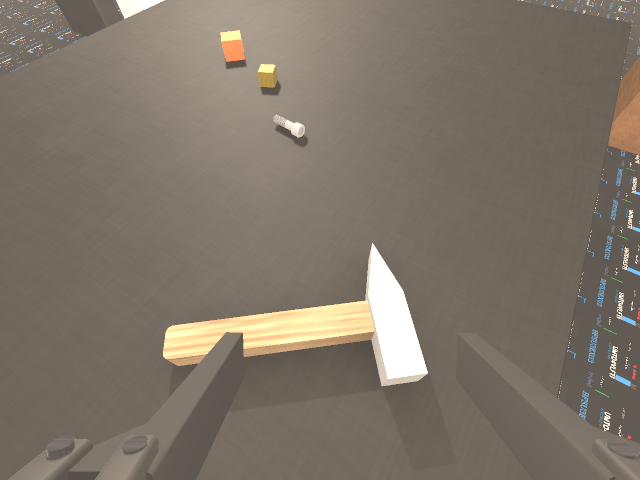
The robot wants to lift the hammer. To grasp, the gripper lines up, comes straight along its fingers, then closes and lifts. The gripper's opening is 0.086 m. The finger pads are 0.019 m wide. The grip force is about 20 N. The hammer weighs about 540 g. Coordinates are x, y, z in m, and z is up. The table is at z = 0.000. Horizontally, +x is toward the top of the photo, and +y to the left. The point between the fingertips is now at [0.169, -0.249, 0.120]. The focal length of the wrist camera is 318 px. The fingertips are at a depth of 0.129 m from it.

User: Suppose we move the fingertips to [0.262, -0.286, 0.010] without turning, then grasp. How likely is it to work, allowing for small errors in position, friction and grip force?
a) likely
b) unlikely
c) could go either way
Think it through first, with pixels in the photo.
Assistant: Open fingertips: [328, 275] and [429, 275]
Their height above the table: 0.010 m
Way in: clear.
The fingers overlap it by 0.031 m from their tips.
Width at the pads: 0.027 m
Once gripped, the pads press on it about 5° from head-on.
Weight: about 540 g
Center of mass: [378, 322]
The pads can hold that.
Answer: a
